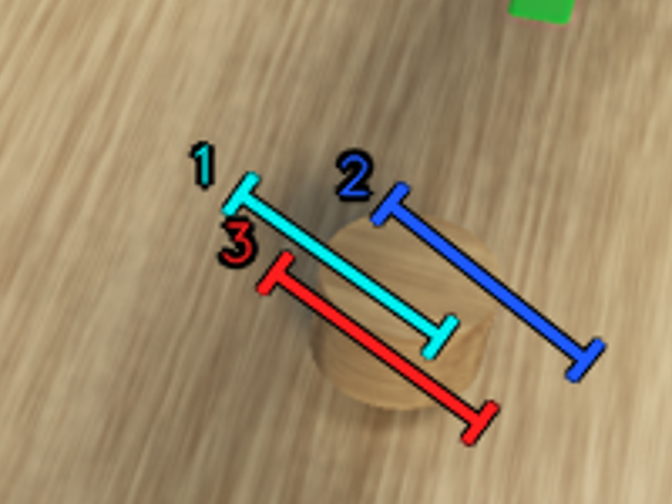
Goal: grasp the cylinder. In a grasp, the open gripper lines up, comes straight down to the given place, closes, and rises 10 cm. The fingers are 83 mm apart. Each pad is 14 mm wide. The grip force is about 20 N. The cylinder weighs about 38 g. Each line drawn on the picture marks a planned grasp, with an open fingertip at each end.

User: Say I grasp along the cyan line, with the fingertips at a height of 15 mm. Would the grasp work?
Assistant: No.
